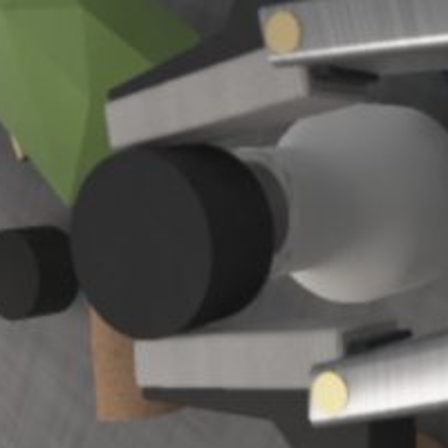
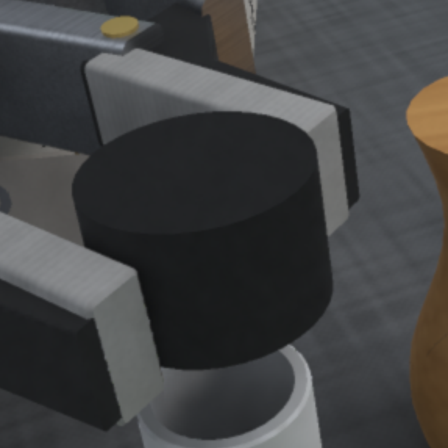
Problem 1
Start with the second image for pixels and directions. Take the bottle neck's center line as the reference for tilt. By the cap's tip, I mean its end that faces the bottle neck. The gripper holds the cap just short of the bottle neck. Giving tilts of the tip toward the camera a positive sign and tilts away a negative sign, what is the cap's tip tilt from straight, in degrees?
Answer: +3°
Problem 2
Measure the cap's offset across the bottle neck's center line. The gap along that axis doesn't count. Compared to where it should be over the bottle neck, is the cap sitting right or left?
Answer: right
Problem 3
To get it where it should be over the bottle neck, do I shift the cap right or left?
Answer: left
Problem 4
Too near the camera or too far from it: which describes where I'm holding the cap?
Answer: Too far from it.
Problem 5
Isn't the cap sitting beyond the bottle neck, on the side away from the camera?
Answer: Yes
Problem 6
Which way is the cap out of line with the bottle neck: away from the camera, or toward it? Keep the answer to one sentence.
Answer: It is out of line away from the camera.
